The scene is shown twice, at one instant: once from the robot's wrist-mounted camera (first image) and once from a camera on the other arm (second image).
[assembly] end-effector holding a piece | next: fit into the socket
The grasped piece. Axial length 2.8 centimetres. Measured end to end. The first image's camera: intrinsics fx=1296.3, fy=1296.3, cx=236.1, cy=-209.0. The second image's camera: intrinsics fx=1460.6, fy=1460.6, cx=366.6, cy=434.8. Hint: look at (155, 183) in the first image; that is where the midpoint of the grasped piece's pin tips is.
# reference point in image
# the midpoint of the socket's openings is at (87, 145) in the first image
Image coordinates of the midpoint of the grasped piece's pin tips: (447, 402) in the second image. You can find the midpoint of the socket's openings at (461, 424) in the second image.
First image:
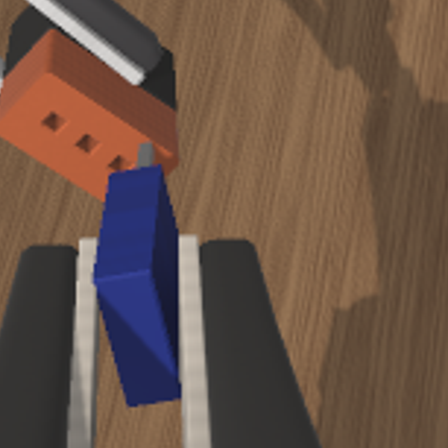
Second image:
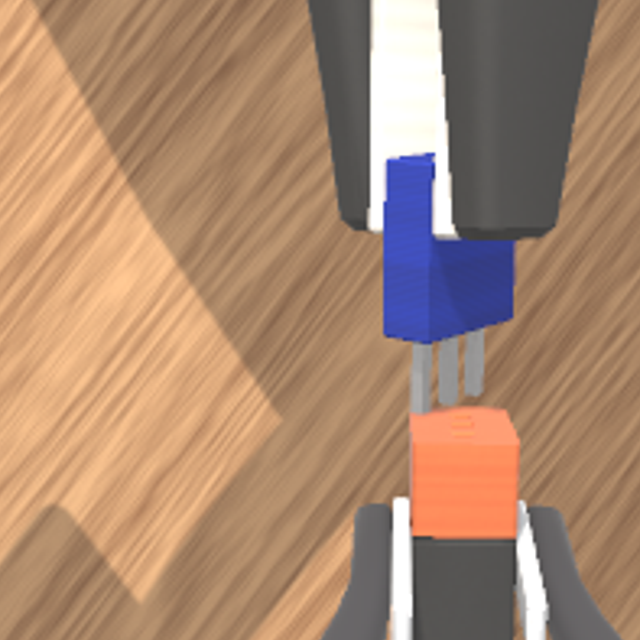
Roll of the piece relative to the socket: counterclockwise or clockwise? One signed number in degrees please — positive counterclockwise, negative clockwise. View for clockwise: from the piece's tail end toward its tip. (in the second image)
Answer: -38
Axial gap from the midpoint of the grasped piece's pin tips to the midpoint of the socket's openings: 0.7 mm
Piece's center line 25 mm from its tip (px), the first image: (140, 324)
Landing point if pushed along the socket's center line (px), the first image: (155, 179)
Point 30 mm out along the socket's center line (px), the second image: (468, 136)
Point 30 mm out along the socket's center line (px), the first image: (77, 330)
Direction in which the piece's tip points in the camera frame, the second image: [-0.01, 0.96, 0.29]
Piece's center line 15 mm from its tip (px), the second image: (450, 271)

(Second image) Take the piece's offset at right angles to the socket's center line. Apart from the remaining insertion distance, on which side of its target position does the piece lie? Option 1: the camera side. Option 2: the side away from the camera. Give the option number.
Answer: 2
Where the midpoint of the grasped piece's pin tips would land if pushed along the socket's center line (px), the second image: (447, 408)

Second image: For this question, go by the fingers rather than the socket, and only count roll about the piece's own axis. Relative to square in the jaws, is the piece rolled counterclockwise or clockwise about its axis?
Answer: Counterclockwise

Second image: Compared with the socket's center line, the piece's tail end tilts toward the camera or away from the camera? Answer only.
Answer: Toward

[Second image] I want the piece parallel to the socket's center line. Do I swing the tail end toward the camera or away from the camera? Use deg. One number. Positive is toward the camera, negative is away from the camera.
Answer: -6

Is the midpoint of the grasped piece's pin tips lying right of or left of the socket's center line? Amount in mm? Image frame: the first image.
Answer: Right, 8.3 mm

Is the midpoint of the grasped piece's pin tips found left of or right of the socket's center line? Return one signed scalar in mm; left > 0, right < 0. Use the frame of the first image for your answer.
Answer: -8.3
